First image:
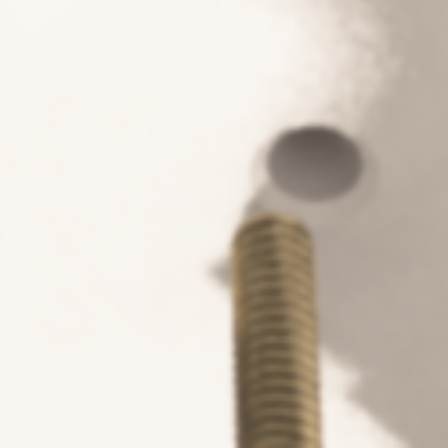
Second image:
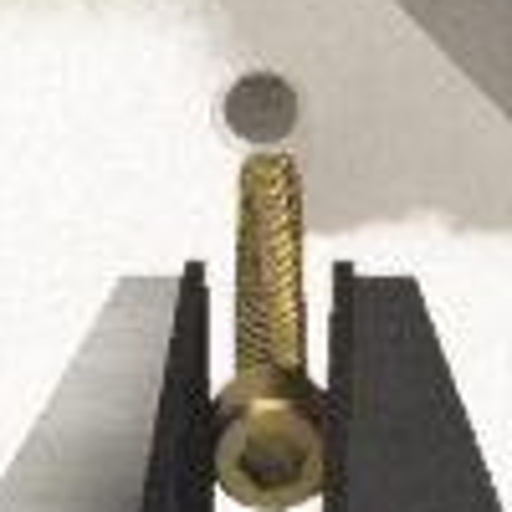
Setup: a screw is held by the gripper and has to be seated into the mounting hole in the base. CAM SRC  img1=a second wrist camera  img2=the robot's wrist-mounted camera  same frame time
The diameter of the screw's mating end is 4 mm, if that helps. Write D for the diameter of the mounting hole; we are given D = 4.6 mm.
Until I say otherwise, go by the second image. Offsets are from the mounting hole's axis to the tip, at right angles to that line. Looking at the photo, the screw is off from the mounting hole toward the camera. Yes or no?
No
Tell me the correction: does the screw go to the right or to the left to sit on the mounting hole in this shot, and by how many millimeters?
To the left, 0.8 millimeters
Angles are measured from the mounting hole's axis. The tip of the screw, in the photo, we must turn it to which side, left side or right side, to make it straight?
right
